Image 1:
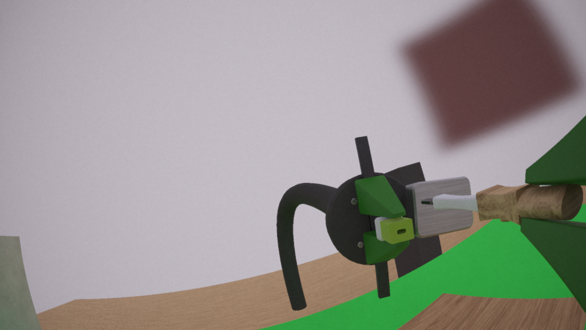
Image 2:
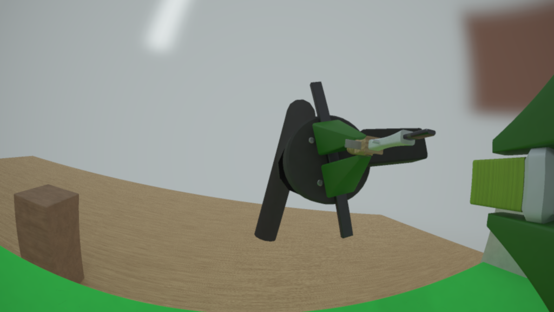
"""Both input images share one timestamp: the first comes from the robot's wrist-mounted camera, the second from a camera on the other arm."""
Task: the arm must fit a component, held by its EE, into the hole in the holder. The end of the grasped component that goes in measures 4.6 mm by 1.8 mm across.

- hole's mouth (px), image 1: (401, 231)
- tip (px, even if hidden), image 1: (424, 201)
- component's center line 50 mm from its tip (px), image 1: (498, 202)
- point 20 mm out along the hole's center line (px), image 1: (417, 237)
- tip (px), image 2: (431, 131)
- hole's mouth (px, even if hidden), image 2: (486, 182)
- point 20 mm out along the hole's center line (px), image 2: (441, 180)
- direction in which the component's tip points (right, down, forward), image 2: [0.01, -0.05, -1.00]
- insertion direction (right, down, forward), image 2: [0.02, -0.05, -1.00]
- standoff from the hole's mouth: 18.2 mm
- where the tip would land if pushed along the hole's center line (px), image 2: (472, 122)
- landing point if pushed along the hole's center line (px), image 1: (409, 200)

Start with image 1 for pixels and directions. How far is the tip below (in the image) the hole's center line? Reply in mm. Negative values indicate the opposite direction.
-16.4

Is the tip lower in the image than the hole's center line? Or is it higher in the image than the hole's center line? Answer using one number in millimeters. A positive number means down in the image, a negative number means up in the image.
-16.4

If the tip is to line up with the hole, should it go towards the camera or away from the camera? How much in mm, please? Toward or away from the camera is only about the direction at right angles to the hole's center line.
towards, 0.5 mm

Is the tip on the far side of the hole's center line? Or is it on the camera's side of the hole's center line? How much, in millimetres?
far side, 0.5 mm

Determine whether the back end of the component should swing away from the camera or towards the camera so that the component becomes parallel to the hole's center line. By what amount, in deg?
away, 1°

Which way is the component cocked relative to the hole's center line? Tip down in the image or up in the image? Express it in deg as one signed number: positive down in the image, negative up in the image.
0

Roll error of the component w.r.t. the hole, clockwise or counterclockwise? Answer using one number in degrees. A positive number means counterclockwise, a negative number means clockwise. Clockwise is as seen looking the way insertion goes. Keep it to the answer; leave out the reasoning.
3

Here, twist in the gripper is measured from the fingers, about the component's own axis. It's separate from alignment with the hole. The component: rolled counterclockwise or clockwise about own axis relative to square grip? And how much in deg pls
counterclockwise, 18°

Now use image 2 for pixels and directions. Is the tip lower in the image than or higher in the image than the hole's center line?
higher

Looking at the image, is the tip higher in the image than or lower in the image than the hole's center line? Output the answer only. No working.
higher

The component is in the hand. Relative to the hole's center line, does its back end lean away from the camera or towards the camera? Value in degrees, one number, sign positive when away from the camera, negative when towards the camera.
1
